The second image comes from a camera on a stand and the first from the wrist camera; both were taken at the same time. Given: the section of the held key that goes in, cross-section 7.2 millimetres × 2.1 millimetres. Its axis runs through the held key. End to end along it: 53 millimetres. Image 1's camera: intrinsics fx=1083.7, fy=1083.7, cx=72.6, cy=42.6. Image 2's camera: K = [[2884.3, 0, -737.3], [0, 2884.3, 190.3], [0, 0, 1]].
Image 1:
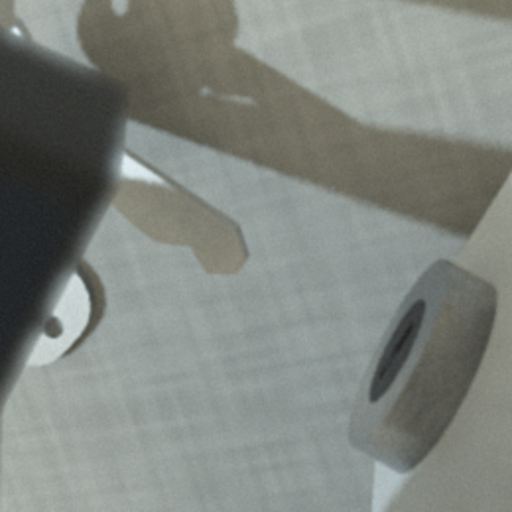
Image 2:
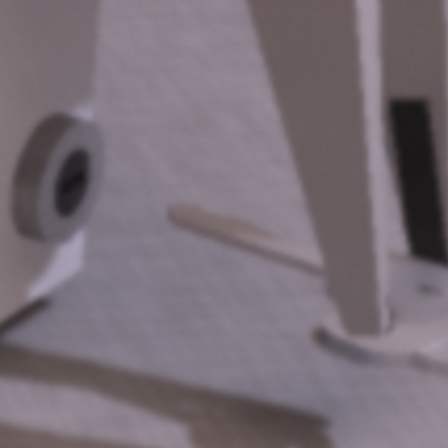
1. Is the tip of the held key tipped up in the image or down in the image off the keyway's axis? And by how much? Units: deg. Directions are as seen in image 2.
Up, 4°

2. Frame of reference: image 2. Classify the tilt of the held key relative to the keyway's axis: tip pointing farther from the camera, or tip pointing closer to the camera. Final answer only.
Farther

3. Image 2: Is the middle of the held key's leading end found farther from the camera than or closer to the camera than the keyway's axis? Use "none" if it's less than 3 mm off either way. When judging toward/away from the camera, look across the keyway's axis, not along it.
none

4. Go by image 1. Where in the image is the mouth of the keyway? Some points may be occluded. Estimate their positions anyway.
(396, 350)

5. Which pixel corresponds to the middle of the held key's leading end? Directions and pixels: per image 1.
(243, 264)

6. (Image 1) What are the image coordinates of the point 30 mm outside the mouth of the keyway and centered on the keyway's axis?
(166, 222)

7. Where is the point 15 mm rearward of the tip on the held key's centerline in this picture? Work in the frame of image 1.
(138, 192)

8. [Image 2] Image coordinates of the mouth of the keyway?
(72, 183)

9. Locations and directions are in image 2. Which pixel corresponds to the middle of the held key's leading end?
(171, 210)

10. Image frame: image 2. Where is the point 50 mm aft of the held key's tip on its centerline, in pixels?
(432, 300)

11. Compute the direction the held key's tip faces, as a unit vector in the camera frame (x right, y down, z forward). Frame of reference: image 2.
[-0.65, -0.30, 0.70]

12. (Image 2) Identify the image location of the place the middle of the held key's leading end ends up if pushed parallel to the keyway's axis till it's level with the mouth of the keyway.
(72, 184)

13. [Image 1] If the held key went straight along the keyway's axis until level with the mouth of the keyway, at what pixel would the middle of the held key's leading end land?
(396, 349)
